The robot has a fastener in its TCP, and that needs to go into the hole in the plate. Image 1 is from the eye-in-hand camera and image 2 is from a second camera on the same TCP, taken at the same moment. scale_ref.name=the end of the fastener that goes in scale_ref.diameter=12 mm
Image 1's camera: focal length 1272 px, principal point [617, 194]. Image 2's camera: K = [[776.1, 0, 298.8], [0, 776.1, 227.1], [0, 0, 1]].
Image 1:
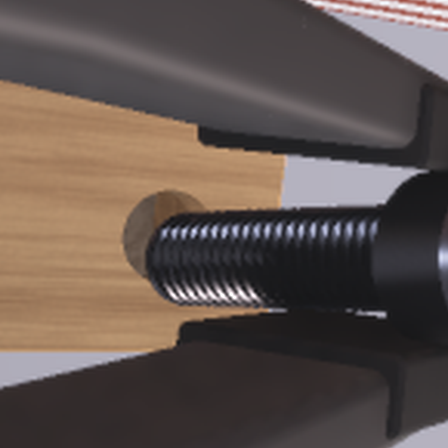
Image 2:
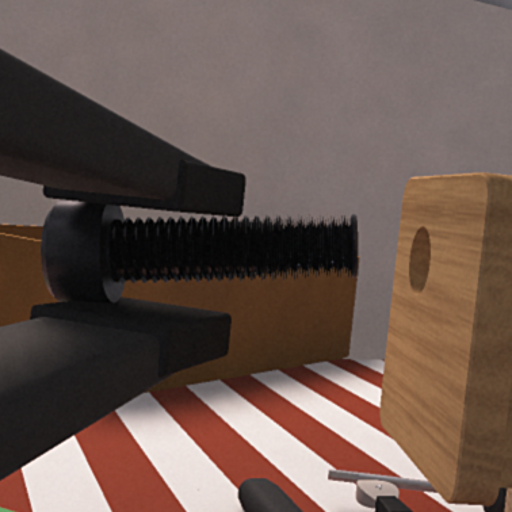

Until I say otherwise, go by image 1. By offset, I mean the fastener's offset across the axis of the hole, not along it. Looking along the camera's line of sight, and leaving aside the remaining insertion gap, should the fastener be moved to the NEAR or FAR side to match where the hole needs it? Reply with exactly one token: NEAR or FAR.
FAR
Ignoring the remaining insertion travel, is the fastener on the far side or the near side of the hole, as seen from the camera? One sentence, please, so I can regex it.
It is on the near side.
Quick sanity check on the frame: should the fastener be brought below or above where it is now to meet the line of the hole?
Above
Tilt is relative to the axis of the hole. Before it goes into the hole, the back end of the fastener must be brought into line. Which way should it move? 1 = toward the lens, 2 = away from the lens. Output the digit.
1
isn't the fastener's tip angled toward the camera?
yes
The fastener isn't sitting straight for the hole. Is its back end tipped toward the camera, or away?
Away
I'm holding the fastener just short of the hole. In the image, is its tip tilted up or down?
Down
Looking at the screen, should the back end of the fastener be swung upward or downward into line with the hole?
downward
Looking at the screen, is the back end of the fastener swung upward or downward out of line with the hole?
upward
